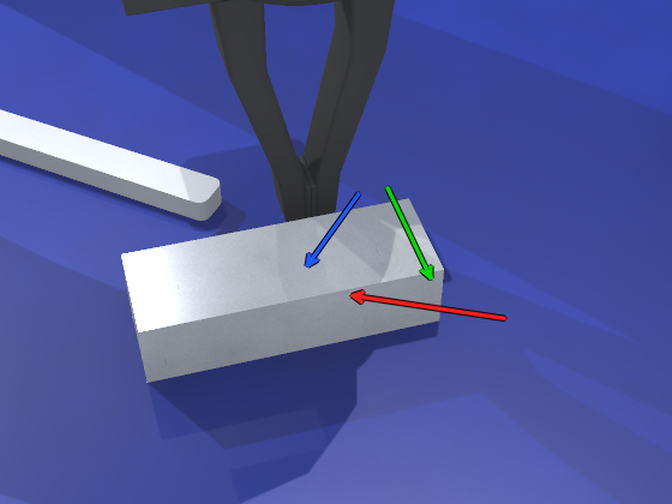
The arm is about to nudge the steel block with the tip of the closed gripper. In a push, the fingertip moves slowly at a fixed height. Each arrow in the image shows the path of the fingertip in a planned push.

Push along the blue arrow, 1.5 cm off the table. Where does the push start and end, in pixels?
From [358, 193] to [307, 265]

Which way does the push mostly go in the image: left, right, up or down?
down

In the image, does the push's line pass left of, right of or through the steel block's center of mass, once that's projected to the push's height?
Right of it

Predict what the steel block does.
It slides, and turns clockwise by about 15° (seen from above).
